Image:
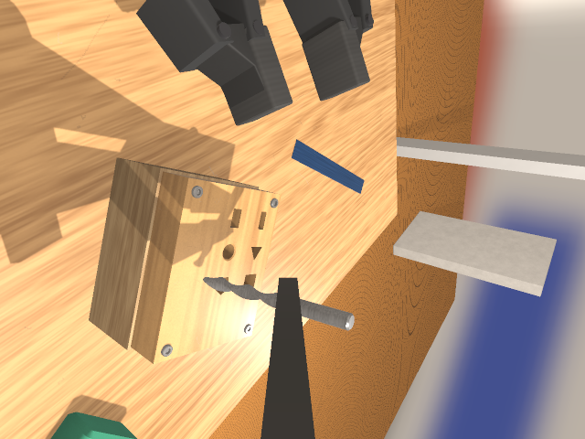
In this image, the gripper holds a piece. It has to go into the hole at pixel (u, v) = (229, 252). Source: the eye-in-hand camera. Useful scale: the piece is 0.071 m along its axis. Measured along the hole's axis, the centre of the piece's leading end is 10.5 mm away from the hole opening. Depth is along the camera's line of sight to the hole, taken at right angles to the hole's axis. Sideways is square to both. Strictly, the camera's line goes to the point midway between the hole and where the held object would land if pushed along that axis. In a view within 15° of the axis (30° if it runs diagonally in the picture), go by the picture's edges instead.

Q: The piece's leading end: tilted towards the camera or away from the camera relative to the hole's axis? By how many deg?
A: 1.2° towards
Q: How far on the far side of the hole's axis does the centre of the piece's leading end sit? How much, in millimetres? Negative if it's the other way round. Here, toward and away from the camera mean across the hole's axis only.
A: -17.0
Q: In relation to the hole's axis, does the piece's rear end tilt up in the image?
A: Yes
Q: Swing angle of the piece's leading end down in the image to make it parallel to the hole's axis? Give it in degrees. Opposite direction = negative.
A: -6.3
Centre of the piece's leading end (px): (207, 280)
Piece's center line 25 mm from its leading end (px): (250, 292)
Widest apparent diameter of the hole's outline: 16 px
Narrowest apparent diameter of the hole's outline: 11 px
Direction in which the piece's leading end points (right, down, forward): [-0.84, -0.13, 0.53]
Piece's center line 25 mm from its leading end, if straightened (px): (247, 298)
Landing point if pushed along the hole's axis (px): (192, 273)
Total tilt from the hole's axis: 6.4°
